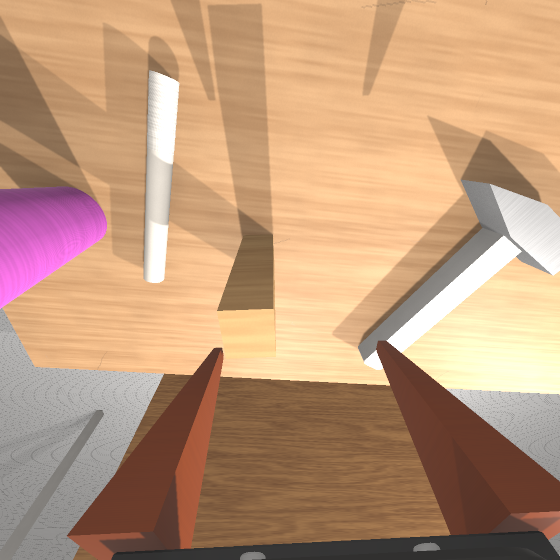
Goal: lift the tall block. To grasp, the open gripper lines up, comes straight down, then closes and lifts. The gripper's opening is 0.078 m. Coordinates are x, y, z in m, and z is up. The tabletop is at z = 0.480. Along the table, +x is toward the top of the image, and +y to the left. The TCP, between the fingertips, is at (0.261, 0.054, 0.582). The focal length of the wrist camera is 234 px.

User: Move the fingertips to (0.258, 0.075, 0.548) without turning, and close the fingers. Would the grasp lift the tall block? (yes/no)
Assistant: yes
